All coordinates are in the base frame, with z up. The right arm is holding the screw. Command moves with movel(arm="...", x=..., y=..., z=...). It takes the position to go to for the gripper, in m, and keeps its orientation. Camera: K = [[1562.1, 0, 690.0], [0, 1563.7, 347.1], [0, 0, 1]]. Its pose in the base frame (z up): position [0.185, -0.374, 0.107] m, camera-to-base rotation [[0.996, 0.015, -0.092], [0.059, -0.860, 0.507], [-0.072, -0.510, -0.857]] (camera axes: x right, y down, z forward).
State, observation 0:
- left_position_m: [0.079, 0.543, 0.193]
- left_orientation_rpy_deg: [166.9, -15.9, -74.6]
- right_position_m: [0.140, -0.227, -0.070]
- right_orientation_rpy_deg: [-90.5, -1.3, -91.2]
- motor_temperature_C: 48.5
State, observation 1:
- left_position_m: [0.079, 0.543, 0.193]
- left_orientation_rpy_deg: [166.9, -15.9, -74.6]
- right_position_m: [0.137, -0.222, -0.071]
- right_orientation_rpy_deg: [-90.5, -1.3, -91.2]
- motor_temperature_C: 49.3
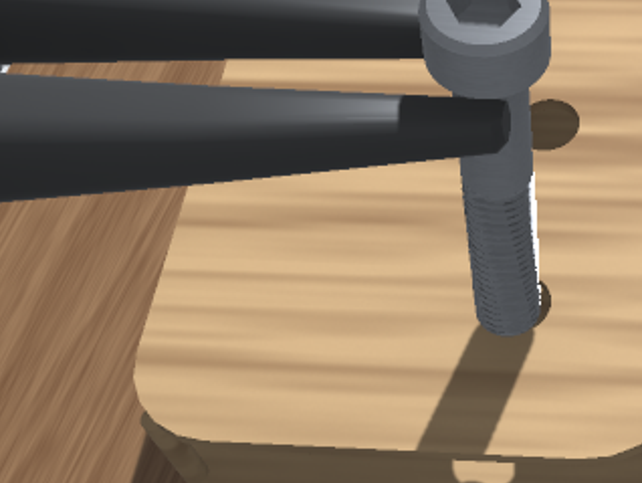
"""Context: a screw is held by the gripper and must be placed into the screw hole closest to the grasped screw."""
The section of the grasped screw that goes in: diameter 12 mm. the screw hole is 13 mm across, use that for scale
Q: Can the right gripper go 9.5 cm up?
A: movel(arm="right", x=0.137, y=-0.222, z=0.024)
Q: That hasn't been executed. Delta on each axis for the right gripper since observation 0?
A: [-0.003, 0.005, -0.001]
